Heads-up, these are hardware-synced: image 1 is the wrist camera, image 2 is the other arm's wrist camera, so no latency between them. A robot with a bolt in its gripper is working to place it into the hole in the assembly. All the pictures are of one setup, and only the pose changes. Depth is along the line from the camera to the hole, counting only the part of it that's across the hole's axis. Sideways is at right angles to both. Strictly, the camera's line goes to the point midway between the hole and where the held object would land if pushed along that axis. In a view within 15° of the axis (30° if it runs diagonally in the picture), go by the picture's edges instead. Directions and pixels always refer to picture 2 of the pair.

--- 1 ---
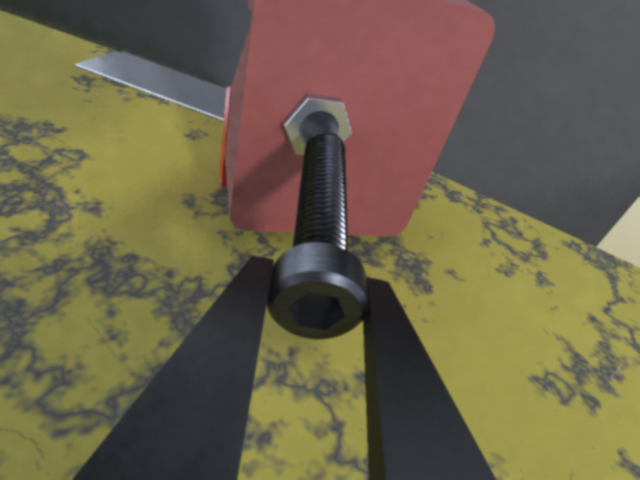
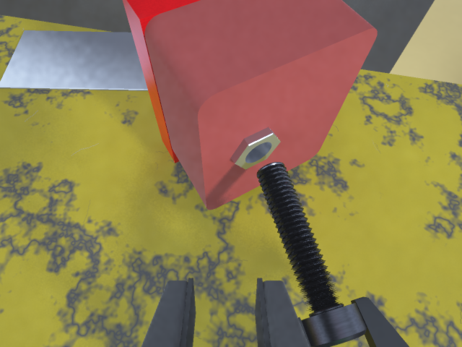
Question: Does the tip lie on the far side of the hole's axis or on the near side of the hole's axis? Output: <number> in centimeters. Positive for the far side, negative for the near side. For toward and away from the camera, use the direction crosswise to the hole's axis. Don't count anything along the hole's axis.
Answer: 0.24
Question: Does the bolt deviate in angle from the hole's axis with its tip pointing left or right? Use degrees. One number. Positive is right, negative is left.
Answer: 12.9
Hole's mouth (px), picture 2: [258, 152]
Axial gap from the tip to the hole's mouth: 1.05 cm

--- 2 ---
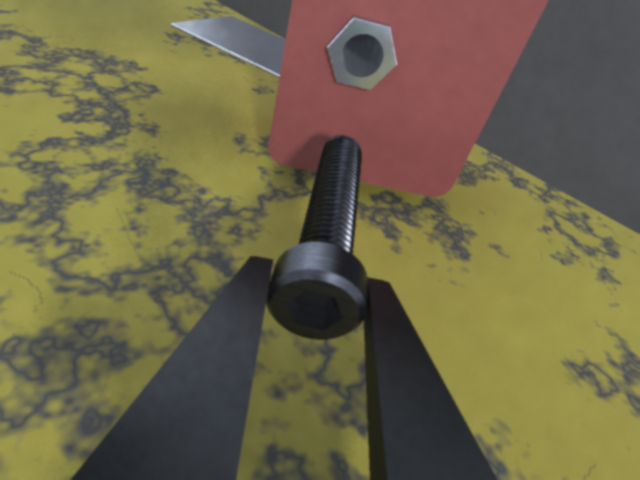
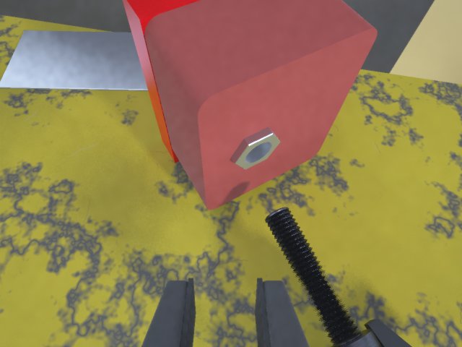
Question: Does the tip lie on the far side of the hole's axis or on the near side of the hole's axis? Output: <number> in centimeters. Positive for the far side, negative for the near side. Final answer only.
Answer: 2.72
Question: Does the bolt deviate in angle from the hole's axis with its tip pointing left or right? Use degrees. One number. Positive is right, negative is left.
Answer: 4.8
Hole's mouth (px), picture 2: [258, 152]
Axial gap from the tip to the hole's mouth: 2.58 cm
